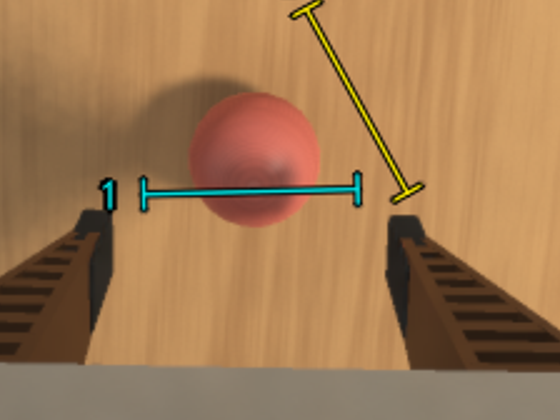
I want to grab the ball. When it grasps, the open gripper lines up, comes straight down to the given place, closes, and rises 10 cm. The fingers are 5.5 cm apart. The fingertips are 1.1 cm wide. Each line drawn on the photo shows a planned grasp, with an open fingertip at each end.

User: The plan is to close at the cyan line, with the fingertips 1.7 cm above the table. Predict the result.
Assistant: It's held firmly, and lifts cleanly.
